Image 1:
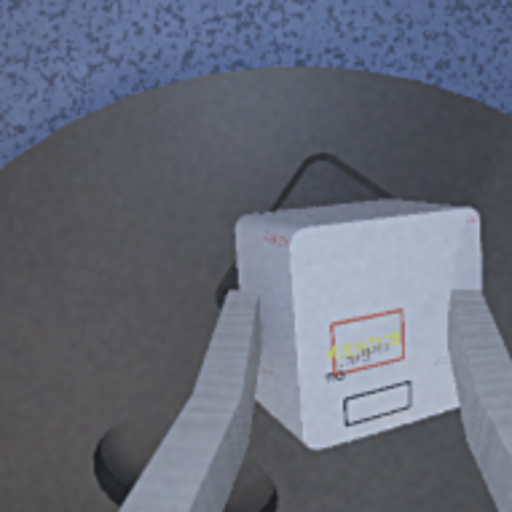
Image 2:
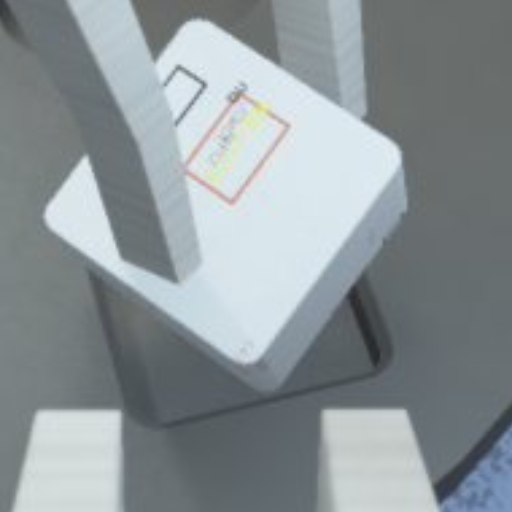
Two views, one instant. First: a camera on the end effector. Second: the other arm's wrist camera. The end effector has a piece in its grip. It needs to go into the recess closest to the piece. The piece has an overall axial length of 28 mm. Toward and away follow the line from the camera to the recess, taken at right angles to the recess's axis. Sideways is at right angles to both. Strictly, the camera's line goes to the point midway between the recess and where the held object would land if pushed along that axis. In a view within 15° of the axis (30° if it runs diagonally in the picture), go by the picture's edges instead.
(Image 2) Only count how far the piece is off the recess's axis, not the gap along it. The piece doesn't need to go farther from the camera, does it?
No, it doesn't.

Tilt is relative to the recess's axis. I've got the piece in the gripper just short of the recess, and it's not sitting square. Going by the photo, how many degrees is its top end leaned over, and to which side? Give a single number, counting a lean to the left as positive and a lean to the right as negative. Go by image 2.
7°

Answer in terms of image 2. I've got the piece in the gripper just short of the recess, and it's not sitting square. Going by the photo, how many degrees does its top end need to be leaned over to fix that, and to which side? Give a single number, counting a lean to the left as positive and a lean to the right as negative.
-7°

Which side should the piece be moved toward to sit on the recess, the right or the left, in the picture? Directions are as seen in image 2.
left

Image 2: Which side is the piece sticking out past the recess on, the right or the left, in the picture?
right

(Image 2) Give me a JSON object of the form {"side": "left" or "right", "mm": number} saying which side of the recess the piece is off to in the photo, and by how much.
{"side": "right", "mm": 2}

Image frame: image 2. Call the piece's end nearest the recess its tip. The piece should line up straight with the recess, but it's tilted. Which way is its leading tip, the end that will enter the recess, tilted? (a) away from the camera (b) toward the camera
a
